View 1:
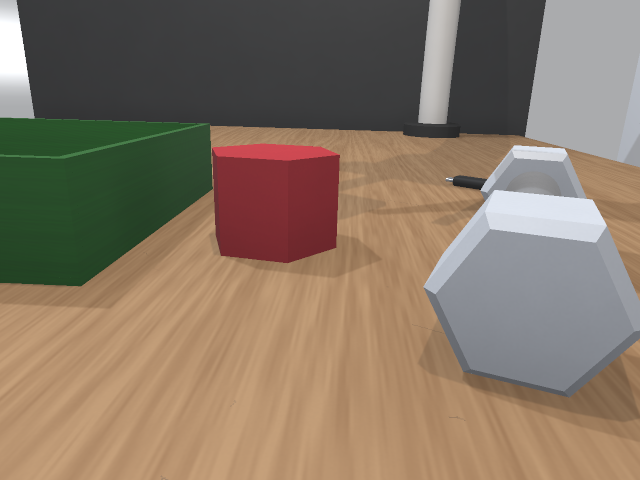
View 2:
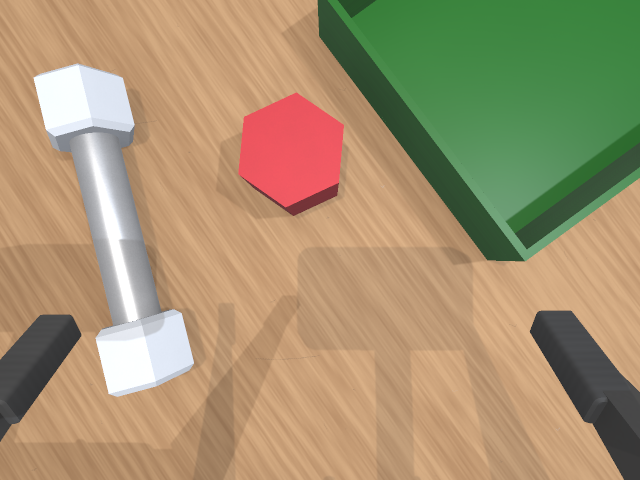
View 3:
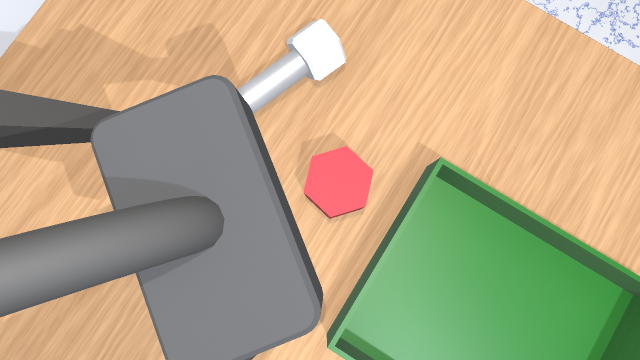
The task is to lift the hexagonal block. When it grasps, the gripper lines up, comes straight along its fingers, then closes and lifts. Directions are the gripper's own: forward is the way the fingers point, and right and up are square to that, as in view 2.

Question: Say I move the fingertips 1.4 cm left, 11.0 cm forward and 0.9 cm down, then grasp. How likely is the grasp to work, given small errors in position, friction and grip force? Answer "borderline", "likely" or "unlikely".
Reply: borderline
